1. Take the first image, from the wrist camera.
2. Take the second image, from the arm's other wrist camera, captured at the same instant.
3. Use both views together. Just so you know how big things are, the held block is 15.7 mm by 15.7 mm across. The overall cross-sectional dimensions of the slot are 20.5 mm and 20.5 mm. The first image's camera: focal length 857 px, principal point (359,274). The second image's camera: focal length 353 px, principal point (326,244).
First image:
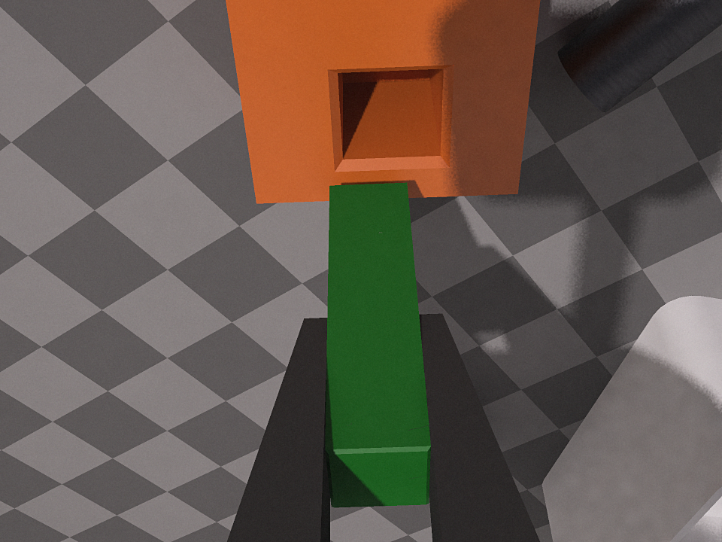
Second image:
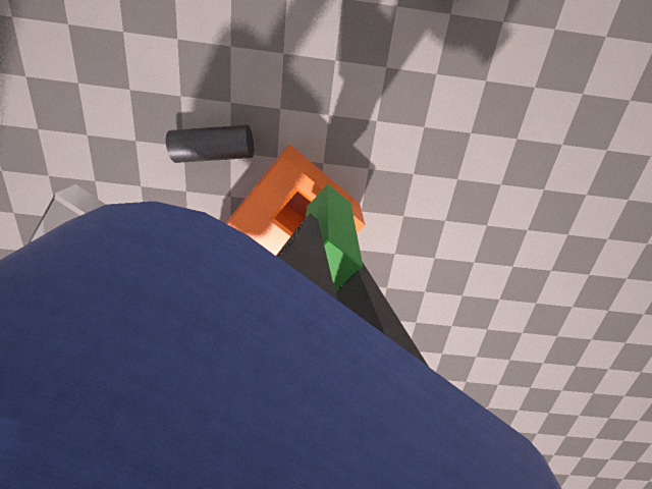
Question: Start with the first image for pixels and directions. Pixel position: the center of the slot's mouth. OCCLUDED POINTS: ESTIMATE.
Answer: (391,121)

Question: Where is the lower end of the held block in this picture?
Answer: (369,212)

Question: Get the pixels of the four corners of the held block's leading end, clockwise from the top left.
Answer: (332,185), (404,183), (404,237), (336,240)

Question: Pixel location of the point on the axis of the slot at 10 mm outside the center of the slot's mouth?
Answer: (393,150)

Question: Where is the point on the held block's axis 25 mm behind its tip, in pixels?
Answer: (372,297)

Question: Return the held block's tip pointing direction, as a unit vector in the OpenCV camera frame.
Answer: [-0.01, -0.69, 0.73]

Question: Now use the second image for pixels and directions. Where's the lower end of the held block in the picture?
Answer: (329,204)

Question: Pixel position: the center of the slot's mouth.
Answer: (300,217)

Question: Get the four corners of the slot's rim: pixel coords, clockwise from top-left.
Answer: (297,191), (327,216), (302,242), (273,219)

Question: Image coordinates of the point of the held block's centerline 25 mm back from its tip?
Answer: (329,223)

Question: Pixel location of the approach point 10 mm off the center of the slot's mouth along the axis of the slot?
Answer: (298,225)

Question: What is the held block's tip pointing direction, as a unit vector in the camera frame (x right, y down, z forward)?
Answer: [0.00, -0.44, 0.90]

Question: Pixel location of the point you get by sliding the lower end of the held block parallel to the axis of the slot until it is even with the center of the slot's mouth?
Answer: (329,199)

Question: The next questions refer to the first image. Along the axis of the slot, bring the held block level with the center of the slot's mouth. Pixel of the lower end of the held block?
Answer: (368,192)

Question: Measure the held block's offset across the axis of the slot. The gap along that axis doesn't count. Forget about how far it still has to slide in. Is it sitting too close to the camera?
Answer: No

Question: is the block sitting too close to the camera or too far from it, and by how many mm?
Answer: too far from the camera, 18 mm

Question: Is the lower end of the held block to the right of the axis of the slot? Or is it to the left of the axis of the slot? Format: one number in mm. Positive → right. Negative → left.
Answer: -5

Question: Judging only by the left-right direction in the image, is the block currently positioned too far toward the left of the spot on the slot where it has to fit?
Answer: Yes

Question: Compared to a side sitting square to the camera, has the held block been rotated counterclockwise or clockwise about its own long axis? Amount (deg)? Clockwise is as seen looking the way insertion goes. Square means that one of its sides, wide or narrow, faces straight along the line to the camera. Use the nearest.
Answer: 0 degrees
